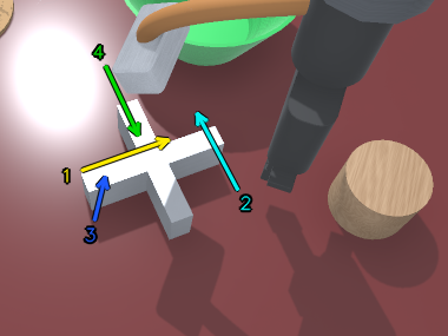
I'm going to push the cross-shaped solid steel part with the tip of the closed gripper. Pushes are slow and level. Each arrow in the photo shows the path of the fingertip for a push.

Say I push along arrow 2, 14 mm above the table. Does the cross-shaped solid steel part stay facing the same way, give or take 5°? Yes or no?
No

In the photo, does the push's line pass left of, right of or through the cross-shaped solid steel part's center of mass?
Right of it

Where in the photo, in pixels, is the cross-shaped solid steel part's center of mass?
(152, 168)

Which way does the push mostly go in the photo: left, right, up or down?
up
